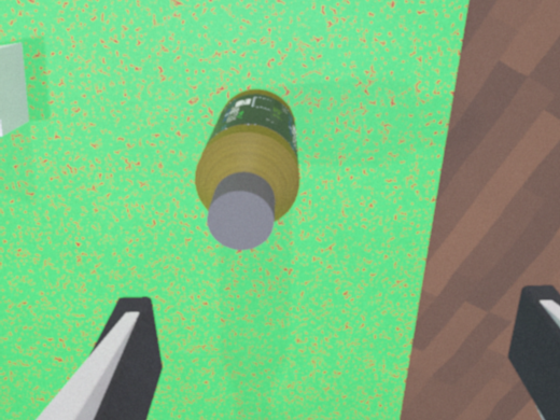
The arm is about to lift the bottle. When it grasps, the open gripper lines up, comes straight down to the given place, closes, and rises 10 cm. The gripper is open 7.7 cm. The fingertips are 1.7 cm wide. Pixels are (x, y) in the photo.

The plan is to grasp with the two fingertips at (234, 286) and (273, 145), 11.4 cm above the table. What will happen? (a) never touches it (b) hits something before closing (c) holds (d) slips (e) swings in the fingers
c
